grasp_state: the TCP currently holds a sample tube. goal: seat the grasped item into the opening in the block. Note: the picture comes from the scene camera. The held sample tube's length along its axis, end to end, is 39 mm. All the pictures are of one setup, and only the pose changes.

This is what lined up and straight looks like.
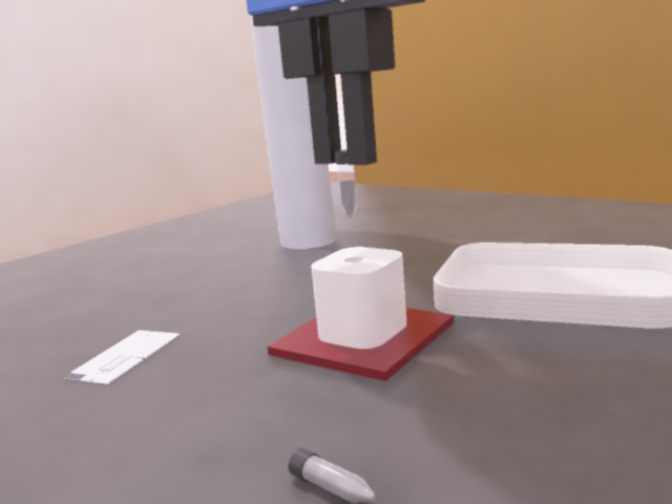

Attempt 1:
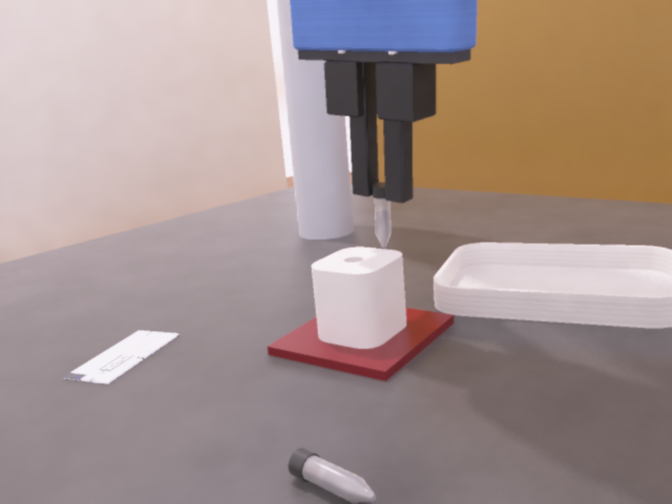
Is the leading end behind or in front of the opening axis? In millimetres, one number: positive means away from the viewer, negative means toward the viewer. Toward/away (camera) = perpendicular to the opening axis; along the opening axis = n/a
+22
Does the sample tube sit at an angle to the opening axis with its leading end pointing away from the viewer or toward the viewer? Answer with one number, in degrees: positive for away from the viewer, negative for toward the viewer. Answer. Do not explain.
+6
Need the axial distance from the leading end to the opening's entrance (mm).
0 mm

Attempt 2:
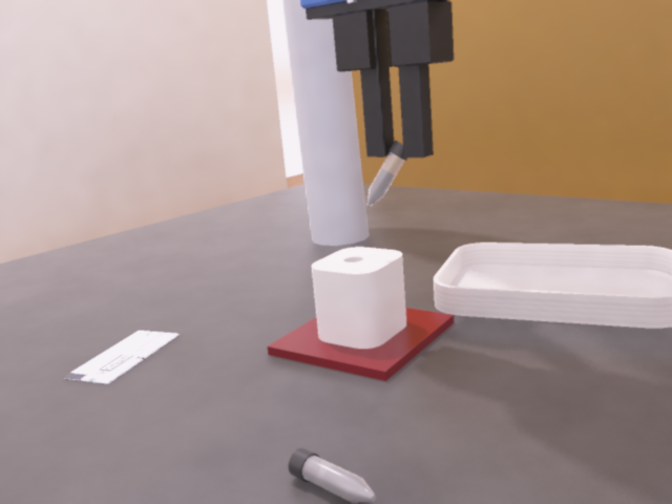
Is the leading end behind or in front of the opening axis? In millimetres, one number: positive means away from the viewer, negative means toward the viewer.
+1
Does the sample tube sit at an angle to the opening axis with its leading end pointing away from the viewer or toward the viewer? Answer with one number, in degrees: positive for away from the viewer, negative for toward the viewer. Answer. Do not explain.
-2
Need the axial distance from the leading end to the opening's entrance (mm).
31 mm

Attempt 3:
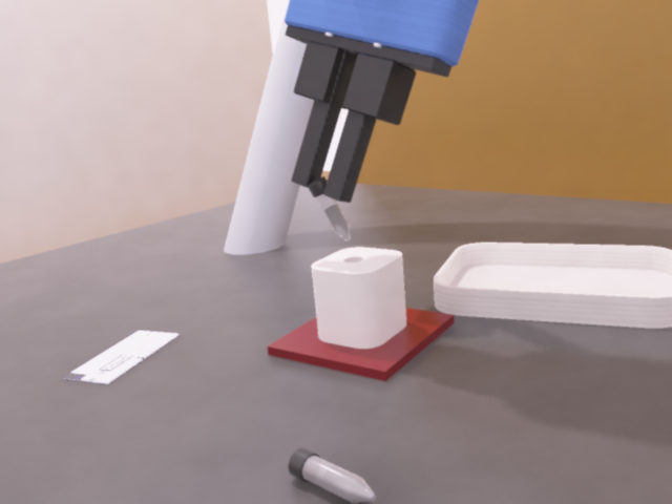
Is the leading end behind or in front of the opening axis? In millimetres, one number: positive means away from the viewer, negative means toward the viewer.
+3
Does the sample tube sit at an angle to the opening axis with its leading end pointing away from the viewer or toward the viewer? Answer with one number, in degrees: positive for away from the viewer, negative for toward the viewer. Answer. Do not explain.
+4
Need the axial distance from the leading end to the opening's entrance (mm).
11 mm
